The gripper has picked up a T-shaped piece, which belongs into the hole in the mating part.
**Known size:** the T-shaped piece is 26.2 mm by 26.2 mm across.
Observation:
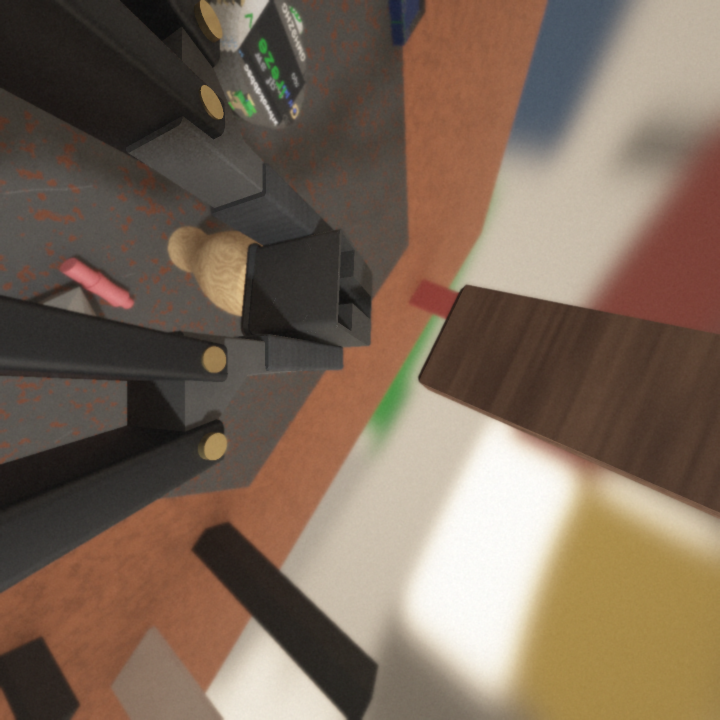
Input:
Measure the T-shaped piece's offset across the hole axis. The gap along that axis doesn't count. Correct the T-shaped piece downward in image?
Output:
No
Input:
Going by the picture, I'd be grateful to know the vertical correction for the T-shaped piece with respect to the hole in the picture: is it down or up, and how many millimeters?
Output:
Up, 18.6 mm
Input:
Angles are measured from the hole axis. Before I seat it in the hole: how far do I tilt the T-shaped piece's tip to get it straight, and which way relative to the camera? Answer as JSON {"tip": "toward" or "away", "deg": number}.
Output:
{"tip": "toward", "deg": 17.2}
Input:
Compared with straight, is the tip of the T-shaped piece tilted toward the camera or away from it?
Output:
The tip is tilted 17.2° away from the camera.
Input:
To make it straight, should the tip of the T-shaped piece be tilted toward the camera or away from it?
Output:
The tip should be tilted 17.2° toward the camera.
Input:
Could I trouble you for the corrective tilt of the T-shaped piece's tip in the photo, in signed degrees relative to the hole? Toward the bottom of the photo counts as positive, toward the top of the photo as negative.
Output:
+19.2°
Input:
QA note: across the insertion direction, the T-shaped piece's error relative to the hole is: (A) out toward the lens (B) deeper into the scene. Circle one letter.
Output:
A
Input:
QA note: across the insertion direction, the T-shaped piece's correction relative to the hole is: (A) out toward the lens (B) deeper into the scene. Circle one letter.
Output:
B
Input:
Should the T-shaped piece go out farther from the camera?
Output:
Yes
